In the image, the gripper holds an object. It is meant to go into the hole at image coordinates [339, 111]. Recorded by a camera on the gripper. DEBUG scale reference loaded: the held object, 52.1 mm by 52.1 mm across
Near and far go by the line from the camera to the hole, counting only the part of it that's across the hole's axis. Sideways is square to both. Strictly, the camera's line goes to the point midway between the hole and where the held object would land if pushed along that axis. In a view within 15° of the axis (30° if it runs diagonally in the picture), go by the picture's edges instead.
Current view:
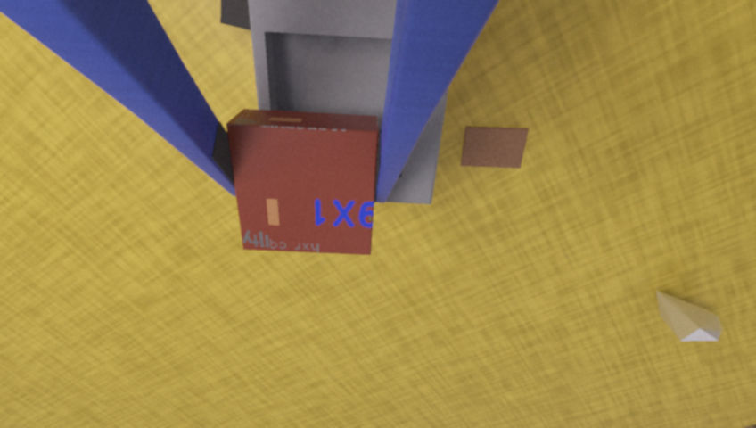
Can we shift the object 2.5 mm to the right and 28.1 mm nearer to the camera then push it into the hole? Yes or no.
Yes. It's already straight, so go ahead.
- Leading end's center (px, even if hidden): (312, 173)
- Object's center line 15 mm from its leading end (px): (307, 188)
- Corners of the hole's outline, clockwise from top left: (264, 31), (414, 40), (401, 177), (275, 171)
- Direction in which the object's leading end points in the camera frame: [0.00, -0.49, 0.87]
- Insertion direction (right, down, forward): [0.00, -0.49, 0.87]
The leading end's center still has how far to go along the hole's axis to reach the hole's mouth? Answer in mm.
Hard to tell when looking along the axis: roughly 0 to 9 mm. A look from the side would help.
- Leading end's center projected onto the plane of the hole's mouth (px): (313, 170)
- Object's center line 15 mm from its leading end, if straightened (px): (307, 188)
